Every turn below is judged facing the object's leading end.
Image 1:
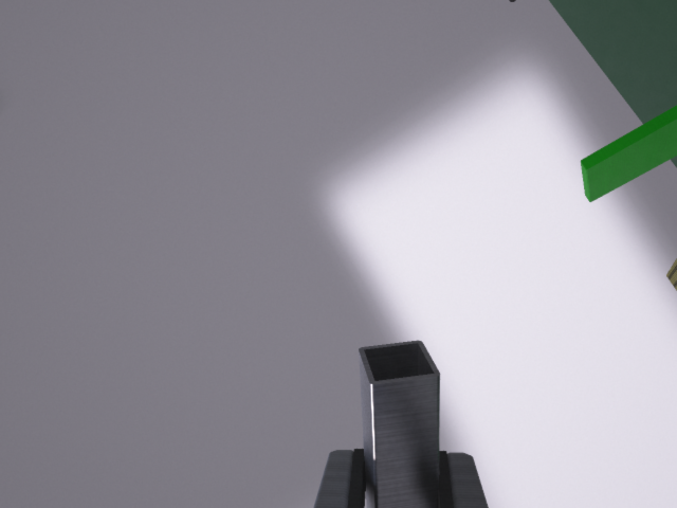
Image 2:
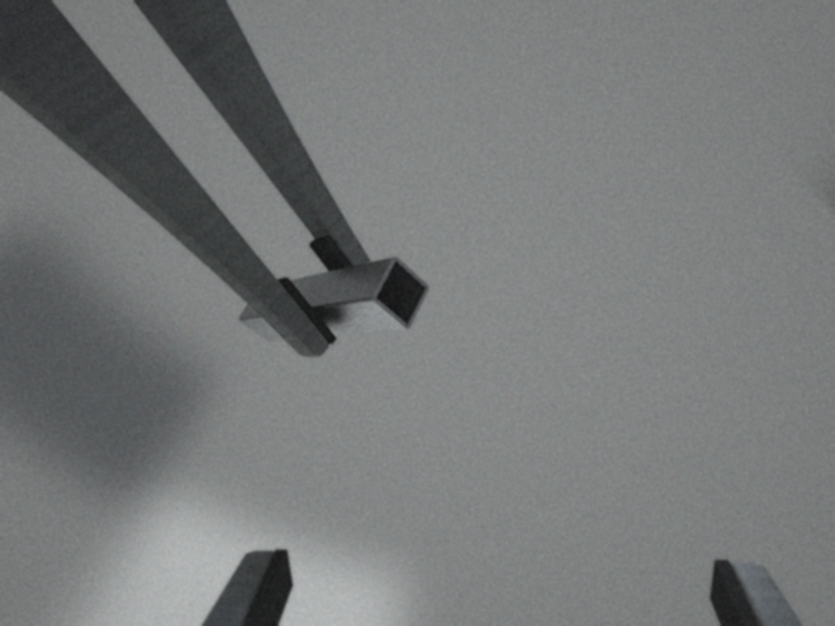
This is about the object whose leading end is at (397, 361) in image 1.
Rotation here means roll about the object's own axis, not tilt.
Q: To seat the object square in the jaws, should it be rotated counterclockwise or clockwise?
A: Clockwise

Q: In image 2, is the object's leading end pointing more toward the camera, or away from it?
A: Toward

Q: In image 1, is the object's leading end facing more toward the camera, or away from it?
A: Toward
